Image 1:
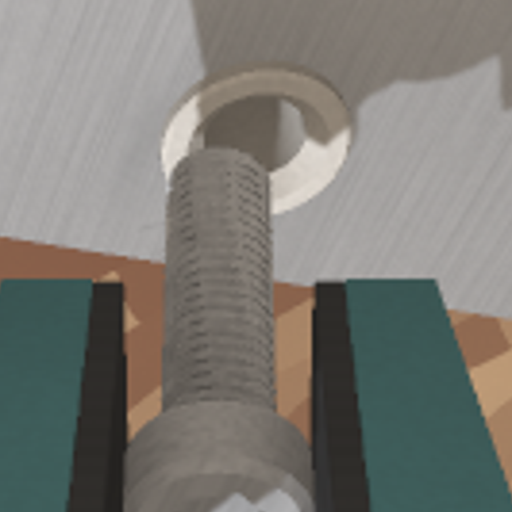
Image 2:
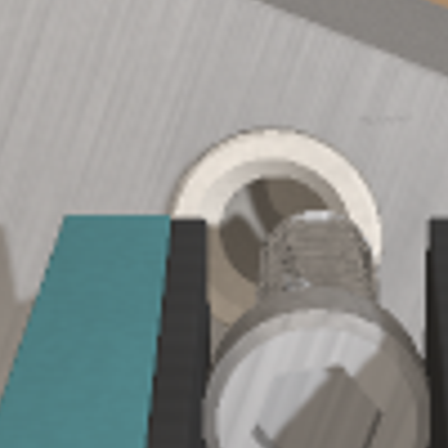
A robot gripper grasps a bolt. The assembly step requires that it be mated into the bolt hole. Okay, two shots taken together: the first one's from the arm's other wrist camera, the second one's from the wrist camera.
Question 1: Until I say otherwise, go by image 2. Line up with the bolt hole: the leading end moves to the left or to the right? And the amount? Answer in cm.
left, 0.38 cm
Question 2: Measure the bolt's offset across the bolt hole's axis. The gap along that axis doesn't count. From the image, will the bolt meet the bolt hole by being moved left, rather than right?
Yes
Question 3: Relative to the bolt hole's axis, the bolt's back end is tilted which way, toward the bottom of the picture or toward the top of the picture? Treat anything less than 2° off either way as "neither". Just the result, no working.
neither
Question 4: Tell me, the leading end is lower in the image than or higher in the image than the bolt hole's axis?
lower
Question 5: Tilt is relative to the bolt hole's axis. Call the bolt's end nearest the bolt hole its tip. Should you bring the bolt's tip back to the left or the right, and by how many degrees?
The right, 9°
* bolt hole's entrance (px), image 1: [258, 150]
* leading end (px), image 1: [218, 183]
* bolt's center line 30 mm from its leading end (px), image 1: [218, 480]
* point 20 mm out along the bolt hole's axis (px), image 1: [306, 330]
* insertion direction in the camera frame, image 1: [-0.16, -0.72, 0.68]
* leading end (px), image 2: [317, 264]
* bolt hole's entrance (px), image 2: [273, 238]
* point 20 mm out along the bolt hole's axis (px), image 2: [216, 310]
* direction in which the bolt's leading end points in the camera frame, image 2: [0.00, -0.27, 0.96]
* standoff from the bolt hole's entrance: 0.42 cm
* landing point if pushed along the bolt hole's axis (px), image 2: [326, 250]
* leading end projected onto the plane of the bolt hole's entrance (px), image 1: [210, 148]
